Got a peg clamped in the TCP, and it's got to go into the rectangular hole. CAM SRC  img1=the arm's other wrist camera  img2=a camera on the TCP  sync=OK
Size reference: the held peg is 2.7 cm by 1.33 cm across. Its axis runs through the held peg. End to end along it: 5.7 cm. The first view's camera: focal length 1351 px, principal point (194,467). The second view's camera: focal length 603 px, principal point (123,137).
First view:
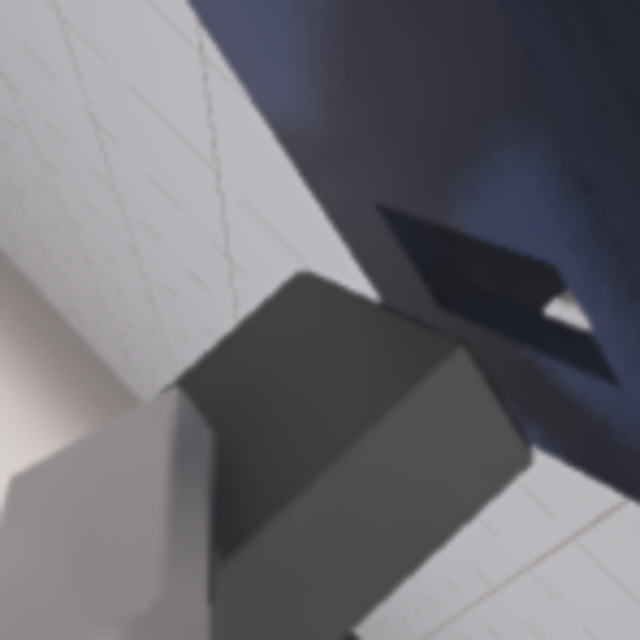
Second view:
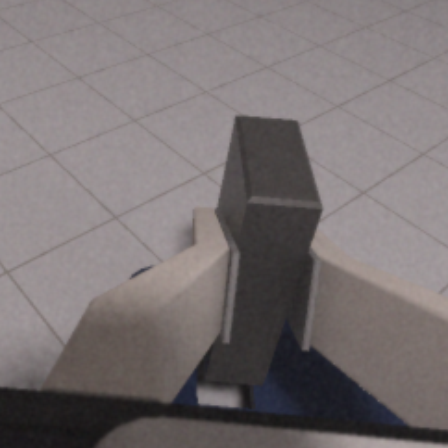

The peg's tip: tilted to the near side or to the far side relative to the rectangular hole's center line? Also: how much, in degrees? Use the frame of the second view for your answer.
0°
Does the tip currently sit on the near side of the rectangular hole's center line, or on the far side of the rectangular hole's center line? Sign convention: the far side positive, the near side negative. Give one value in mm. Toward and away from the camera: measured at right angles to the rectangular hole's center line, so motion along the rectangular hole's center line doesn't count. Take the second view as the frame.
0.1
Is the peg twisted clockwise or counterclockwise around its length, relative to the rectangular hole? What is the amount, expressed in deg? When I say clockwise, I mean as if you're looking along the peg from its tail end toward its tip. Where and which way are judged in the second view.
0°
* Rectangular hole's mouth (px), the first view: (489,289)
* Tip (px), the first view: (416,352)
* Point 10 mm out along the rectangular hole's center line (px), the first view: (405,364)
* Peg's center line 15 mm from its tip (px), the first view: (288,467)
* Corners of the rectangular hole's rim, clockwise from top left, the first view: (372,201), (555,264), (623,390), (439,308)
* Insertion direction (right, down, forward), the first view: [0.74, -0.67, 0.08]
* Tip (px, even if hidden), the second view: (229,335)
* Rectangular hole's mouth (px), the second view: (223,355)
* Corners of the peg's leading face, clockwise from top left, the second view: (204,292), (247,296), (257,384), (208,379)
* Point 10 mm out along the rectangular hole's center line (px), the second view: (229,332)
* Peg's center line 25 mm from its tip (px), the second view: (246,267)
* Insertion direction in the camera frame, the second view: [-0.05, 0.80, 0.59]
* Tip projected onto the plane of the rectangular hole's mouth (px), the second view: (223,355)
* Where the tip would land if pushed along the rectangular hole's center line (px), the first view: (488,287)
